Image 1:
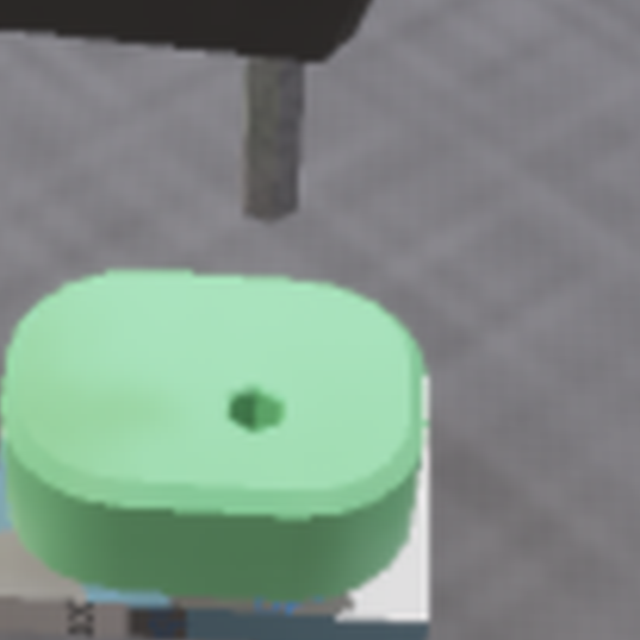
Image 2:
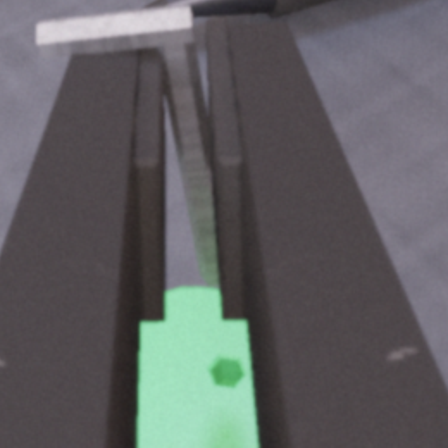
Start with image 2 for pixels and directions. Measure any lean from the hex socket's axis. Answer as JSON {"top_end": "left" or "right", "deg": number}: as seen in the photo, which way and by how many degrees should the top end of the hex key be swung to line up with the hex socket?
{"top_end": "right", "deg": 3.2}
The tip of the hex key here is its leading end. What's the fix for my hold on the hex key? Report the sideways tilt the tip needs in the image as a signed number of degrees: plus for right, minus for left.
-3.2°
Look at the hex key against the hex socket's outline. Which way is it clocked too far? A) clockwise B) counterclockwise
B
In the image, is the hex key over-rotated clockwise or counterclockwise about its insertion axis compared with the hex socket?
counterclockwise
